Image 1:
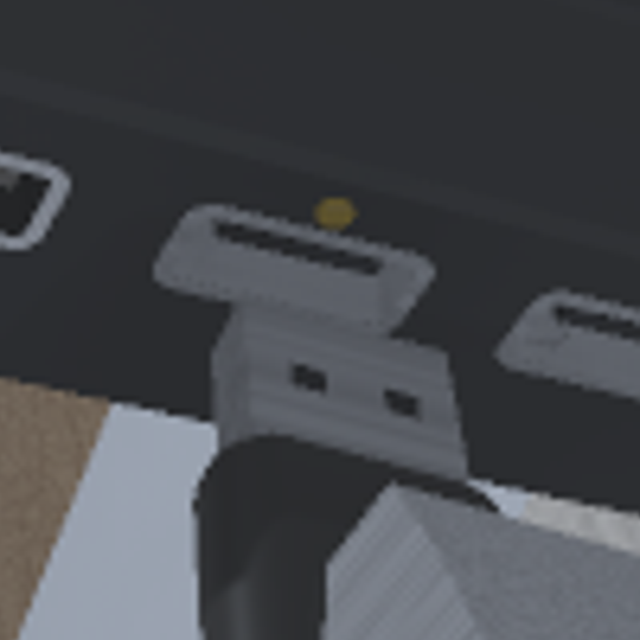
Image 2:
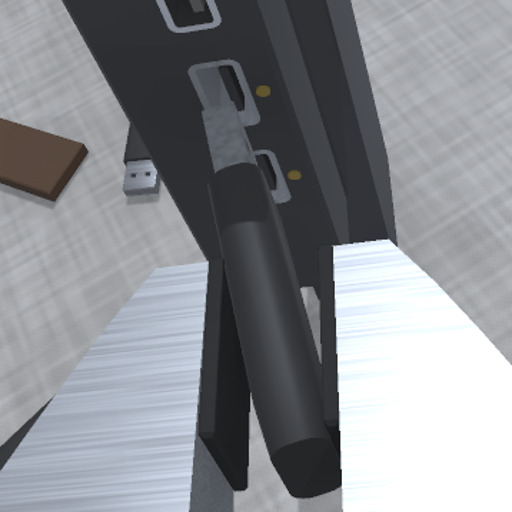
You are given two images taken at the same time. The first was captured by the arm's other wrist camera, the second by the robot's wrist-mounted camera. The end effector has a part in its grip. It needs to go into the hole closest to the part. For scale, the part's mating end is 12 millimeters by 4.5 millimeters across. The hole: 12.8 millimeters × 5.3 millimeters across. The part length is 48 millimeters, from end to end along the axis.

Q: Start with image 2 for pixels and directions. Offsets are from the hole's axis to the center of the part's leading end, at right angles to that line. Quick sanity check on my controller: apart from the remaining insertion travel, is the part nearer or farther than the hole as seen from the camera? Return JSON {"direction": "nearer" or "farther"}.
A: {"direction": "farther"}

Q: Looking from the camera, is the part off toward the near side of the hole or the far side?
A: Far side

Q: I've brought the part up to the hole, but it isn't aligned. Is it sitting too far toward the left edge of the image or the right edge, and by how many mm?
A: The right edge, 0.6 mm

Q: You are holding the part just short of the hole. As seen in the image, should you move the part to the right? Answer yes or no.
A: No

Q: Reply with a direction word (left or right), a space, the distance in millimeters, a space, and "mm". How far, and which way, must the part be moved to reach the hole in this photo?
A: left 0.6 mm

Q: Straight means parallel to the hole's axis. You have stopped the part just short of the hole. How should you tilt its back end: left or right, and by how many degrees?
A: Left, 10.9°

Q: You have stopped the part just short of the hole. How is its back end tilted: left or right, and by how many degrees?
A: Right, 10.9°

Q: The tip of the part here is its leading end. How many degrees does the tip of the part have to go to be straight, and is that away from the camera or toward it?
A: 6.9°, toward the camera

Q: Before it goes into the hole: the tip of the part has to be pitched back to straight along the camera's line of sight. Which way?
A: Toward the lens
